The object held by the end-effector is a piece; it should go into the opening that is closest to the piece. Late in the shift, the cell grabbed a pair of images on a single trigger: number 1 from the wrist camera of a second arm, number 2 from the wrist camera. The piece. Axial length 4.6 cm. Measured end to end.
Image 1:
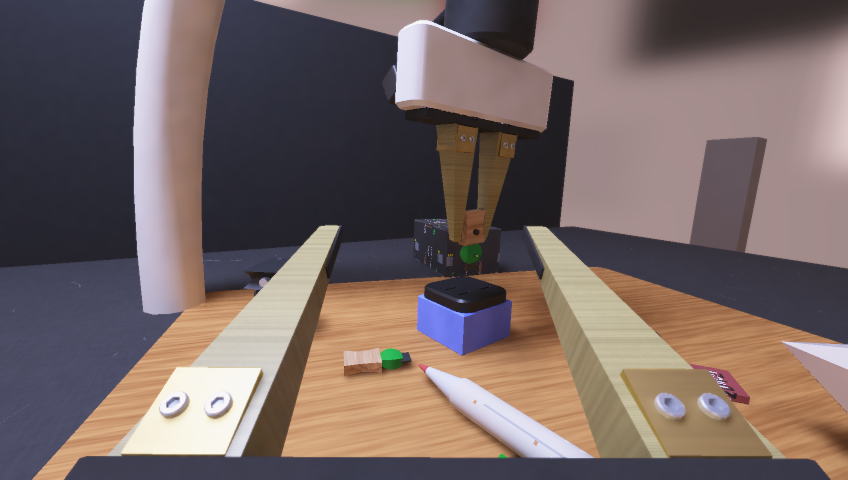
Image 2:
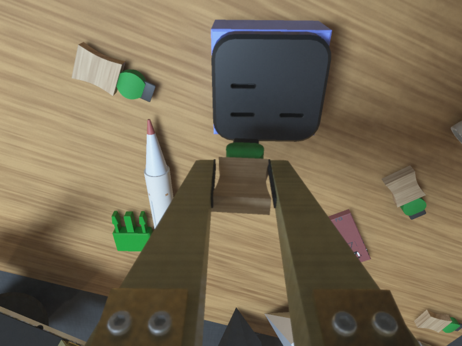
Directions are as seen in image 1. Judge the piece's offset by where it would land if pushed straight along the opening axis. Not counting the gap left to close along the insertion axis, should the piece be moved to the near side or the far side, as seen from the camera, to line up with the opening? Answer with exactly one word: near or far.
far
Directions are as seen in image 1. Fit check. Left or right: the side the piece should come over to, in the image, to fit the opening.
Left
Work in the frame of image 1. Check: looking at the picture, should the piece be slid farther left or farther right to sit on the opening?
Farther left
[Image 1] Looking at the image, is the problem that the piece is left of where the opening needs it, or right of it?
It's right of it.
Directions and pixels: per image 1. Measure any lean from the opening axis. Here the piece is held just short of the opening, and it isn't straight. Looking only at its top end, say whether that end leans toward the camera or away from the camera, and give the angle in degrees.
Toward the camera, 3.9°
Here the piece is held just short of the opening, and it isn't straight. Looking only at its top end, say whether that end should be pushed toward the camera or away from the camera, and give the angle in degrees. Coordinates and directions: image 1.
Away from the camera, 3.9°
